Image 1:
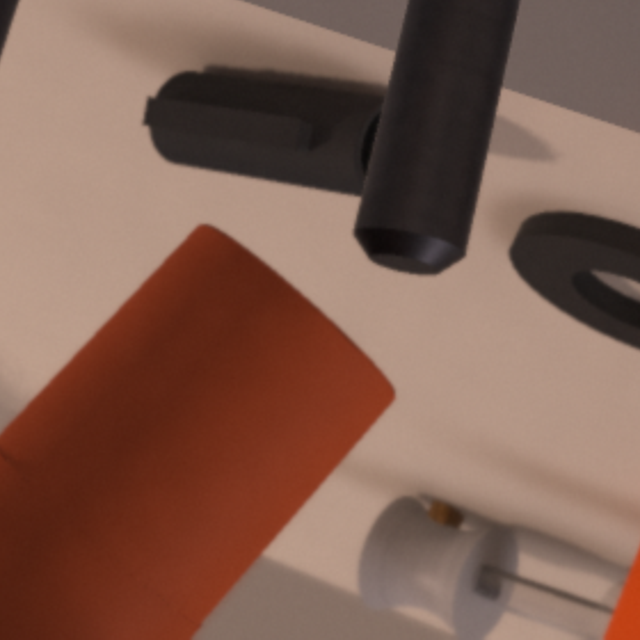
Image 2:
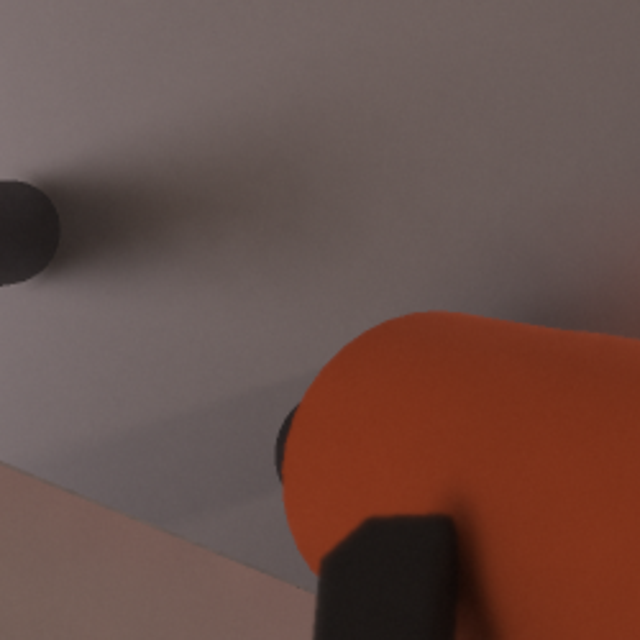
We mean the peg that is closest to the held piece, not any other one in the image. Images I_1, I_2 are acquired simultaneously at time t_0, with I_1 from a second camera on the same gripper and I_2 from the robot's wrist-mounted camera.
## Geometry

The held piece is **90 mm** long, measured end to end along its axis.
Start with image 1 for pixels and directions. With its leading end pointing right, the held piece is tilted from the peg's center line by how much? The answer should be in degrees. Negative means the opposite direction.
29
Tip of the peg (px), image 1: [404, 265]
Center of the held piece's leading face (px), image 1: [299, 309]
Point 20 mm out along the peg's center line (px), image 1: [338, 556]
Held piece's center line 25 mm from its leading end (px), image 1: [32, 604]
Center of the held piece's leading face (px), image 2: [427, 462]
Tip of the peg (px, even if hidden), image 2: [334, 456]
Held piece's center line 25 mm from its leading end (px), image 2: [611, 526]
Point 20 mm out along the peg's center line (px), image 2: [266, 512]
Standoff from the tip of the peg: 4.4 mm
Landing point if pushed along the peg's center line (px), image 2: [437, 452]
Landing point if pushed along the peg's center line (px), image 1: [314, 248]
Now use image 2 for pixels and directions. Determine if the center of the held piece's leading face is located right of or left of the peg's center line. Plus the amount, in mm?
Right, 6.4 mm
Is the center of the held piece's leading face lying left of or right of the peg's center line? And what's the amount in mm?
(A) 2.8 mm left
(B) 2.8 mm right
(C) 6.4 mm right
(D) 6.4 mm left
C
